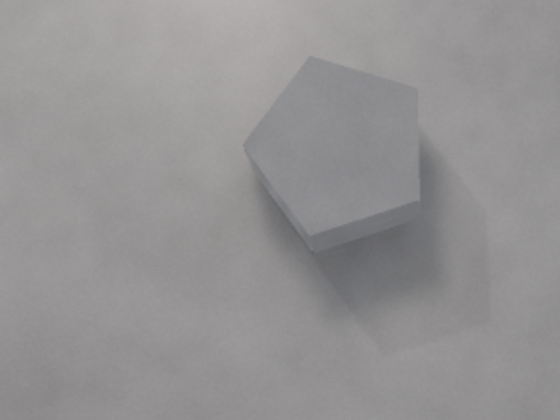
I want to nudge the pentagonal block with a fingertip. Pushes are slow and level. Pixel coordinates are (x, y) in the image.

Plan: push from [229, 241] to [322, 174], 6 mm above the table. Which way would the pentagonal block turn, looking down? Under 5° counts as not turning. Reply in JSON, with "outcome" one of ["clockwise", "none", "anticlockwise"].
{"outcome": "none"}
